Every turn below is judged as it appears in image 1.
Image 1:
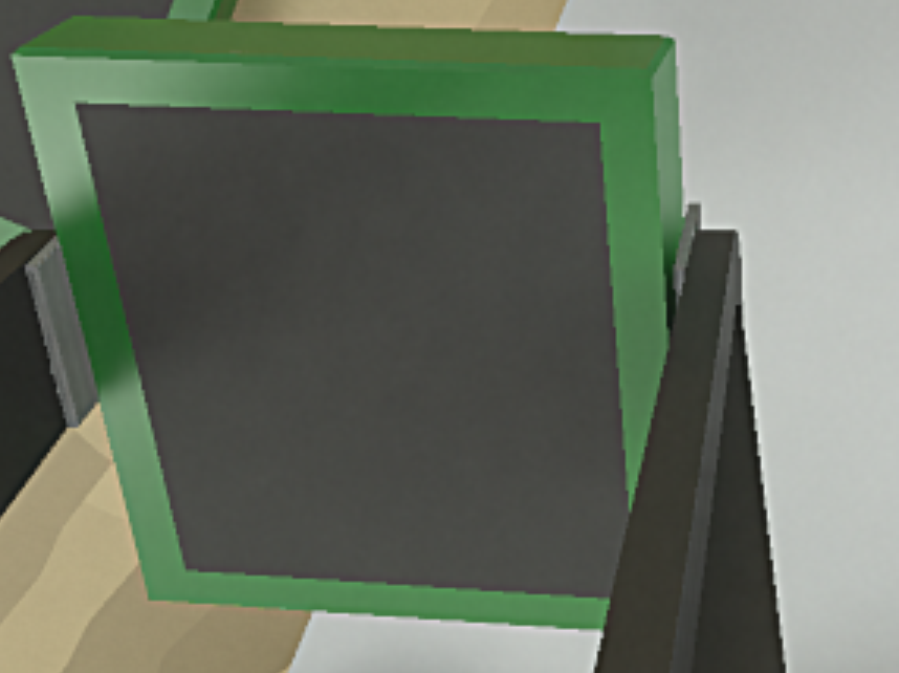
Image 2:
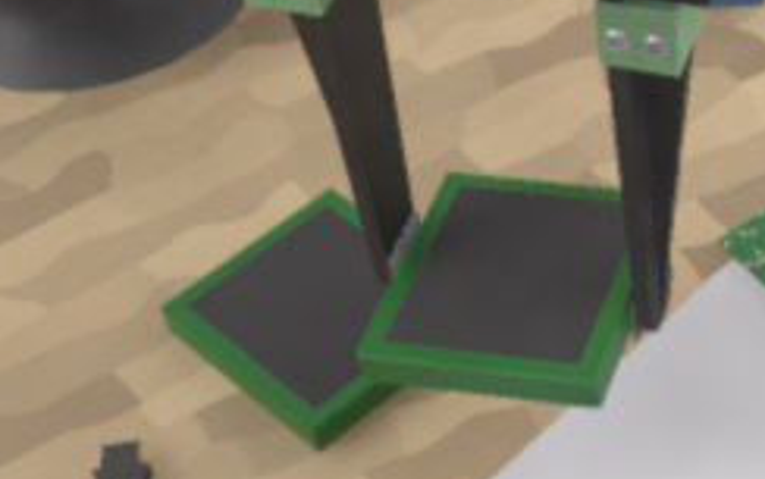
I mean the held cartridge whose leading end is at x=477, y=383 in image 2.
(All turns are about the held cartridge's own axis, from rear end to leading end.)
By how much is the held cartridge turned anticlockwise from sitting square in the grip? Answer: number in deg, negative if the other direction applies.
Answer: -6

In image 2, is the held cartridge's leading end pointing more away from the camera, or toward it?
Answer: toward

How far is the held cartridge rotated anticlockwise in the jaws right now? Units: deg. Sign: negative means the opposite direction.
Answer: -6
